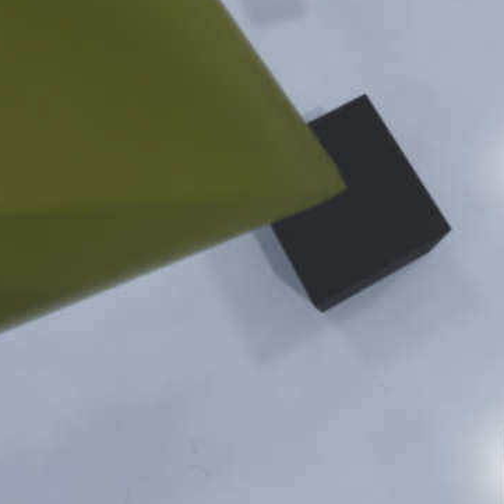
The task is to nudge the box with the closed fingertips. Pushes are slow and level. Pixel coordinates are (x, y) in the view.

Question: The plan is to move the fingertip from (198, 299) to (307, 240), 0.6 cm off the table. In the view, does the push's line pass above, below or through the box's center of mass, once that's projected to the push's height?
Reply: Through it

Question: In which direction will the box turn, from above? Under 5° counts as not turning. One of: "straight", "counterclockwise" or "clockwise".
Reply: straight
